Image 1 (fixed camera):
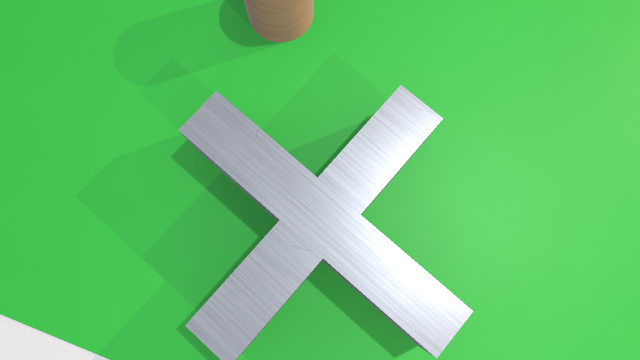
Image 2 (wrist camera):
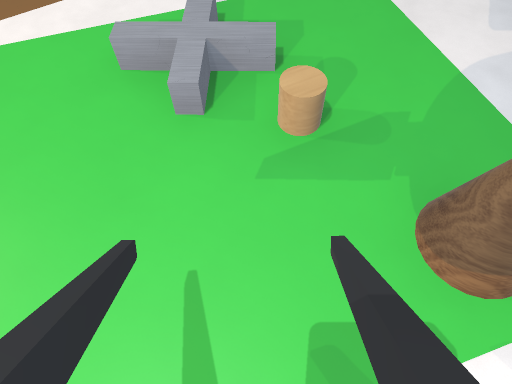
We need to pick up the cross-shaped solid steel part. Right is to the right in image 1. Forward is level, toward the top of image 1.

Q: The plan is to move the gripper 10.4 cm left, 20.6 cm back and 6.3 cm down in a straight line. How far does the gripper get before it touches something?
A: About 18.8 cm
